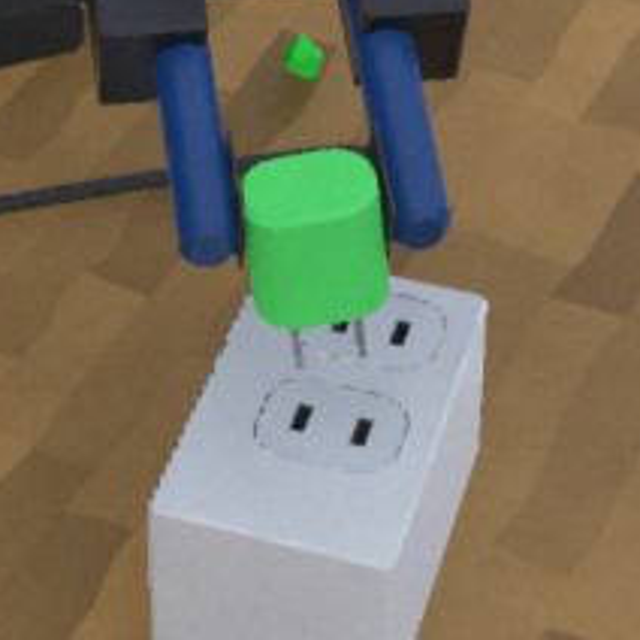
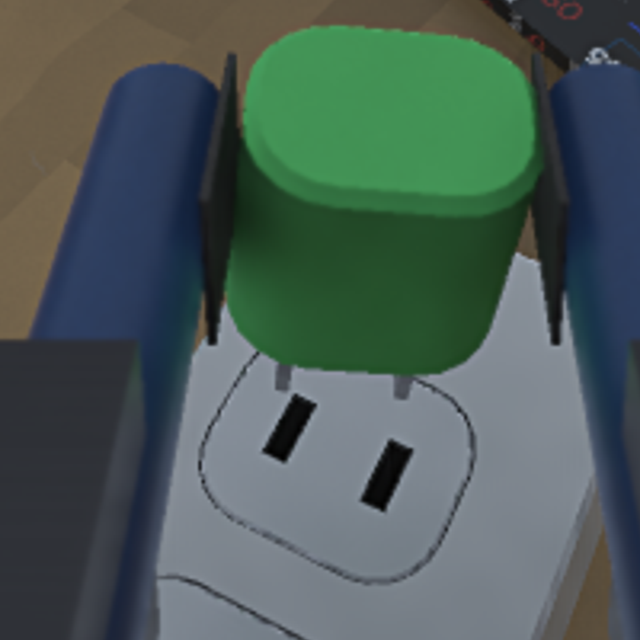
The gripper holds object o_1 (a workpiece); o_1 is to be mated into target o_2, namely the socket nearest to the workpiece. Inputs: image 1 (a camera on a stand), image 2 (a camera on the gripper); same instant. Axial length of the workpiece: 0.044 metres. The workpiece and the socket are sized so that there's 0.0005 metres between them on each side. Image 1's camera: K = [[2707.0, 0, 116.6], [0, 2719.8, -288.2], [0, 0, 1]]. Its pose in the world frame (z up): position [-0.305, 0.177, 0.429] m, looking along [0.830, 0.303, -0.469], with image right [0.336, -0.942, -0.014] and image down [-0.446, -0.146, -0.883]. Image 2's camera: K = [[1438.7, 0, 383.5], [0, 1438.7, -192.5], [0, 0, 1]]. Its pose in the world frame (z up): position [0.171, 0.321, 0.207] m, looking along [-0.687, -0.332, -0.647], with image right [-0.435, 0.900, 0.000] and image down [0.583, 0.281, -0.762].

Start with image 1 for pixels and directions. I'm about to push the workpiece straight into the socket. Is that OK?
No. Tilt the workpiece's upper end 7 degrees to the right and 3 degrees further from the camera, pivoting on its leading end. Turn it 26 degrees clockwise, as seen from its upper end. Shift the workpiece 0.8 mm to the right. Then slide it straight in.
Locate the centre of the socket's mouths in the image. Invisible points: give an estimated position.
(331, 425)
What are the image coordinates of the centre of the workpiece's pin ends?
(329, 354)
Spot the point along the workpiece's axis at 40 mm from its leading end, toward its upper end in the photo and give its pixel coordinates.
(308, 200)
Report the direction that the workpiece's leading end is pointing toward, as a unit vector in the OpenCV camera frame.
[0.14, 0.86, 0.50]
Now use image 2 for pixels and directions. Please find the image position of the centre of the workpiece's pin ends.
(341, 369)
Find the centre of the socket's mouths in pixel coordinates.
(337, 451)
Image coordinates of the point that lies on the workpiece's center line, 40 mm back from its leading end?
(391, 136)
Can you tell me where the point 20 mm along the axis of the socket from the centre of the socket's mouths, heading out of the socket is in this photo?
(334, 362)
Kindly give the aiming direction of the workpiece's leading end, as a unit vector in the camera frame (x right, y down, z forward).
[-0.13, 0.77, 0.62]
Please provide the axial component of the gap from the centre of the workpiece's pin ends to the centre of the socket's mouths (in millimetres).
18.7 mm
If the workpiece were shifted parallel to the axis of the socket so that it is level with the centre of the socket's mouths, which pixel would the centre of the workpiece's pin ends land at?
(344, 451)
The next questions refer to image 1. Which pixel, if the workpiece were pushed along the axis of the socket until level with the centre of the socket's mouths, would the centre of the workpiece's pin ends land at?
(327, 425)
